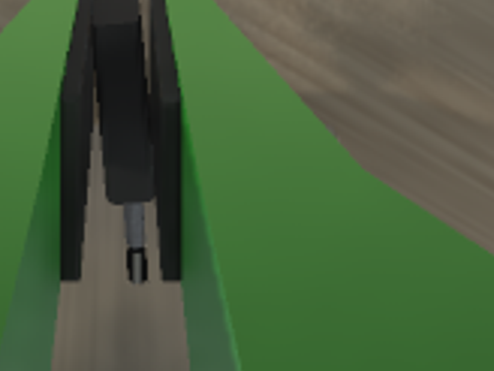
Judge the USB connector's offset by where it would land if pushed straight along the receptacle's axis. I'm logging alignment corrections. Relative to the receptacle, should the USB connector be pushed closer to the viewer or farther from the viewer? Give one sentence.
It should be pushed farther from the viewer.
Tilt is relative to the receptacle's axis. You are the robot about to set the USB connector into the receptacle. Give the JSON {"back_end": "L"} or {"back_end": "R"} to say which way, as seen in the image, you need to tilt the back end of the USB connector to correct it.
{"back_end": "R"}
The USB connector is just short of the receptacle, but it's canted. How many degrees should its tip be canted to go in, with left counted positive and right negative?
+5°
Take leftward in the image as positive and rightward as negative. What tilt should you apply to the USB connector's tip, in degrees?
5°
